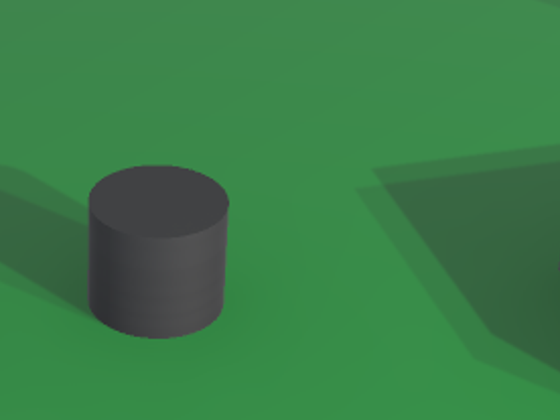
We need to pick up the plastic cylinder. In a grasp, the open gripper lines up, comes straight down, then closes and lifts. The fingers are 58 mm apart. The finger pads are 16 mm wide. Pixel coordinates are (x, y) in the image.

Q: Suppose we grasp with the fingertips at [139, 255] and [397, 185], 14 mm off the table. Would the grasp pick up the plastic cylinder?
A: No.
